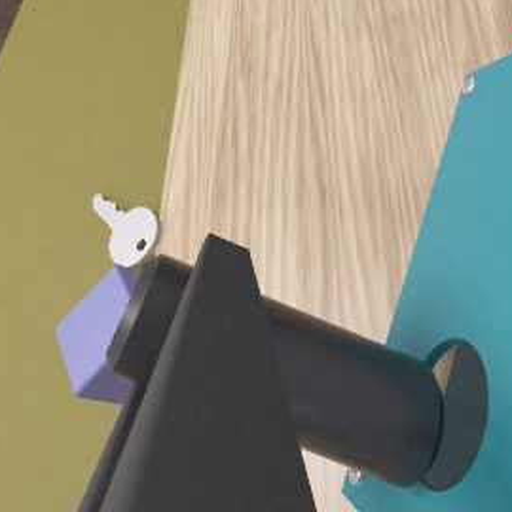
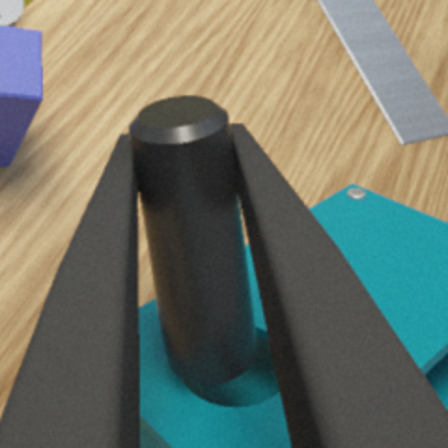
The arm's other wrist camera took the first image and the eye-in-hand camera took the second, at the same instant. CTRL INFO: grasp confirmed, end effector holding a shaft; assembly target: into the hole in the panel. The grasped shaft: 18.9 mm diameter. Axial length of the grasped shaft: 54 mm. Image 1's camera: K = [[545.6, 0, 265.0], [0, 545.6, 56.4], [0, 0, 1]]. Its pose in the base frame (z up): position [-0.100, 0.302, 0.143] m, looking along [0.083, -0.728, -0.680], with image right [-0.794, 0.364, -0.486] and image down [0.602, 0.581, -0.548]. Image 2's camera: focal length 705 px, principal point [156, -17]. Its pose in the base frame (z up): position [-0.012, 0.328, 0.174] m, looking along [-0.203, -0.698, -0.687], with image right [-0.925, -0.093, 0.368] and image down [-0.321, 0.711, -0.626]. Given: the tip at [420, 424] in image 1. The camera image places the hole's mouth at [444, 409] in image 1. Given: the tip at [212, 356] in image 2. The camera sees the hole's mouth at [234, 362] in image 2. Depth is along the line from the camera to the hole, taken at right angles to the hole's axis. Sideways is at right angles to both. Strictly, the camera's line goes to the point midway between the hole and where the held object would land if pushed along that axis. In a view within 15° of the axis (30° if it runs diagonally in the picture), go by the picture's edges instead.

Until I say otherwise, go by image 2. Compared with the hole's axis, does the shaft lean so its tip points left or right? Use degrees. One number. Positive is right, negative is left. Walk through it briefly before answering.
Tip at [212, 356]
50 mm back along its center line: [179, 128]
If it were straight, that would be at [196, 127]
The difference has a component of 17.0 px left
At about 5.34 px/mm, that's 17.0 / 5.34 = 3.2 mm
Its tail end leans asin(3.2 / 50) = 4° that way, so its tip points right
So: 4
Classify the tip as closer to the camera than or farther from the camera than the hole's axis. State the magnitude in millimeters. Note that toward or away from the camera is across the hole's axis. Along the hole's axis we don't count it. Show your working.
Image 2: tip at [212, 356], hole at [234, 362]
Image 1: tip at [420, 424], hole at [444, 409]
Let g be the gap along the axis, d the offset away from image 2's camera, and s the offset to the right in image 2
s ≈ -4.4 mm
In image 2 it looks 1.0 mm out along the axis: 0.76 g + 0.65 d + 0.01 s = 1.0
In image 1 it looks 3.8 mm across the axis (down is positive): -0.67 d - 0.74 s = 3.8
Solving: g = 2.1 mm, d = -0.8 mm
So: Closer, 0.8 mm
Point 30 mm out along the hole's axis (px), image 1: [286, 334]
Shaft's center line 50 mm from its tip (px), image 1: [146, 313]
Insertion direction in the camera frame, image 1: [0.89, 0.46, 0.07]
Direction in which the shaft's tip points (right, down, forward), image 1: [0.91, 0.40, 0.05]
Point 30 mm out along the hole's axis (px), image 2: [226, 229]
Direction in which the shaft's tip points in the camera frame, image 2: [0.14, 0.97, 0.21]
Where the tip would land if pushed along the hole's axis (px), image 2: [212, 365]
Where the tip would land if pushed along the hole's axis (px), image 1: [430, 429]
